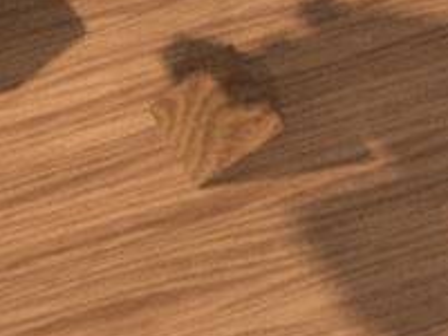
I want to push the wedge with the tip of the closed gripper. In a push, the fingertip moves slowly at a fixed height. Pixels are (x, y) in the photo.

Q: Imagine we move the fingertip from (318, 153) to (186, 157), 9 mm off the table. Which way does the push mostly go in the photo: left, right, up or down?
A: left

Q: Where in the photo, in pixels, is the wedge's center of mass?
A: (227, 109)

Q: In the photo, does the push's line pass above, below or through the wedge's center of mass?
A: Below it

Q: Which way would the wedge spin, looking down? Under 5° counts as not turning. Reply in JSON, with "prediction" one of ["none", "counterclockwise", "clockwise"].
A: {"prediction": "clockwise"}
